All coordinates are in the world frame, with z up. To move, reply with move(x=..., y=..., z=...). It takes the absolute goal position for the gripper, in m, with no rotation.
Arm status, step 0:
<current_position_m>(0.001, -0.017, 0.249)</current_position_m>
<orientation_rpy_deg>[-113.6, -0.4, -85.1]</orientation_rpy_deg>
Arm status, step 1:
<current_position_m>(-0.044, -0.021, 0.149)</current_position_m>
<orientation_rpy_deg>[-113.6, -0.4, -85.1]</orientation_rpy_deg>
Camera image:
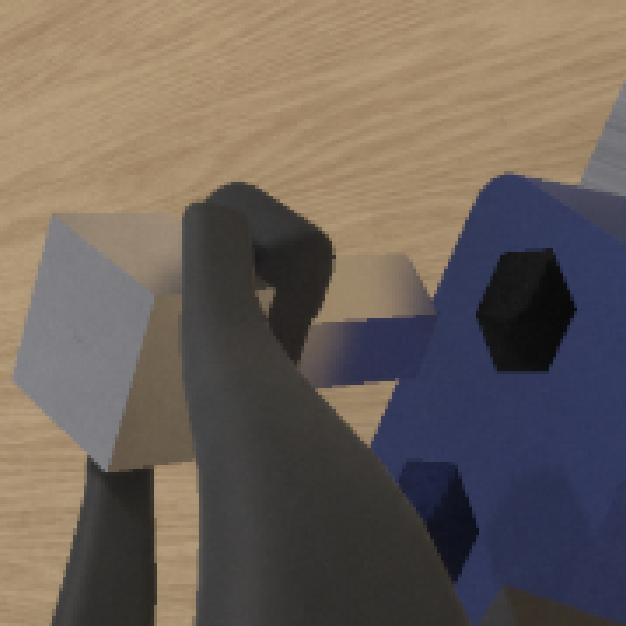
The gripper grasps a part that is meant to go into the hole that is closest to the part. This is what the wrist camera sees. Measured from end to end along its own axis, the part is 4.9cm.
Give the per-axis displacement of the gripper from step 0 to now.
(-0.045, -0.004, -0.100)
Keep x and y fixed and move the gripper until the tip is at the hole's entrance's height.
move(x=-0.044, y=-0.021, z=0.131)
